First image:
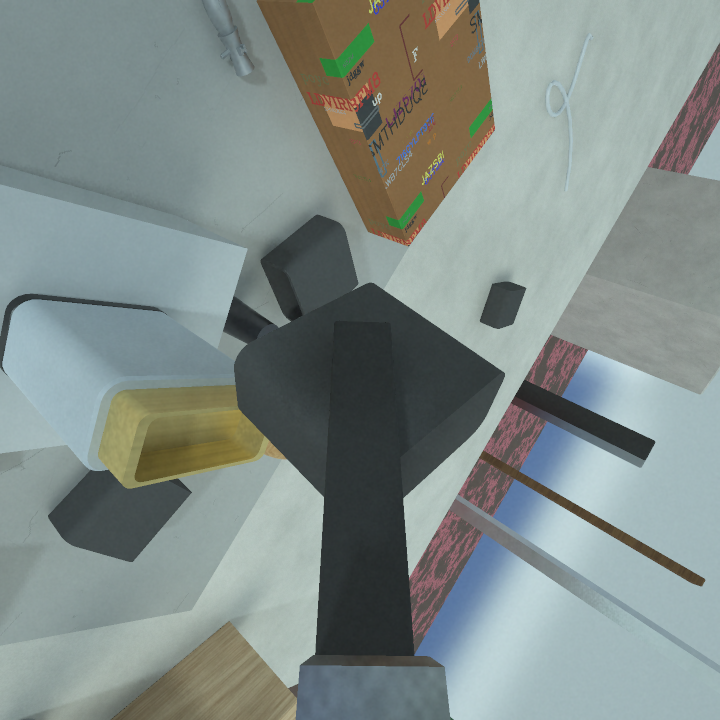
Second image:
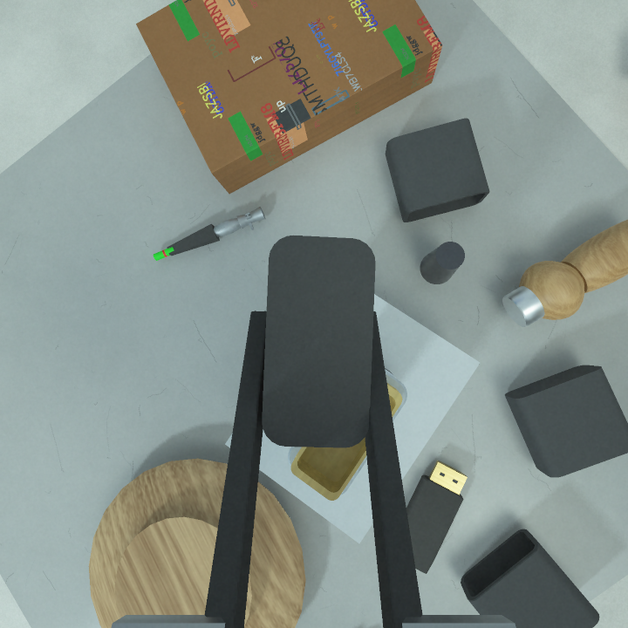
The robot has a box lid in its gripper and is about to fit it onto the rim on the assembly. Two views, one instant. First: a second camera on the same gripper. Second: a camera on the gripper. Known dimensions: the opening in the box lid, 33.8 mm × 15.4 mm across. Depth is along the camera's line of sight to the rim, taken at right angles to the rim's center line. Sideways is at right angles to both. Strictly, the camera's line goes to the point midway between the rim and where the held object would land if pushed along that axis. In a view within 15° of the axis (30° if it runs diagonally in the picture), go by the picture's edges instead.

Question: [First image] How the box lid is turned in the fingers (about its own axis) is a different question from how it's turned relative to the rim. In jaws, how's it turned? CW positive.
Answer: +2°
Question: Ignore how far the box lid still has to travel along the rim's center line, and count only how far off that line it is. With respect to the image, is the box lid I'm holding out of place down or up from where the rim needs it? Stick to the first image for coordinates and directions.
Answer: up
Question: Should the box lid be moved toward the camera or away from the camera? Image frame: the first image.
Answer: toward the camera
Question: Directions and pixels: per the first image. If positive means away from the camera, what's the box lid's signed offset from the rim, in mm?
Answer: +4.7 mm
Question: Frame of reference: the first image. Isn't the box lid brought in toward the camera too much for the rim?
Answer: No
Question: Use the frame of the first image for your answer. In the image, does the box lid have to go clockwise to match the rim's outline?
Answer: Yes.
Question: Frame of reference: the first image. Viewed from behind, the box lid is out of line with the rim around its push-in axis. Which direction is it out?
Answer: Counterclockwise
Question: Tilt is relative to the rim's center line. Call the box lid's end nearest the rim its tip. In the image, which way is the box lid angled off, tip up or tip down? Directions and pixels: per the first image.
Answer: Tip up
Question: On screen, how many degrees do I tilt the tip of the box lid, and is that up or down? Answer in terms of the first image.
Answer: 8°, down
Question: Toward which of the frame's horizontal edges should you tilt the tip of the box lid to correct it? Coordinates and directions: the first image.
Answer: Toward the bottom edge
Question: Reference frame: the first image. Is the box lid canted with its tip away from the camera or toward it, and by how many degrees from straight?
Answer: Tip toward the camera, 6°
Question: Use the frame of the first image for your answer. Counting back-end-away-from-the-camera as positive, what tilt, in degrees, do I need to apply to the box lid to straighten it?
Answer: -6 degrees
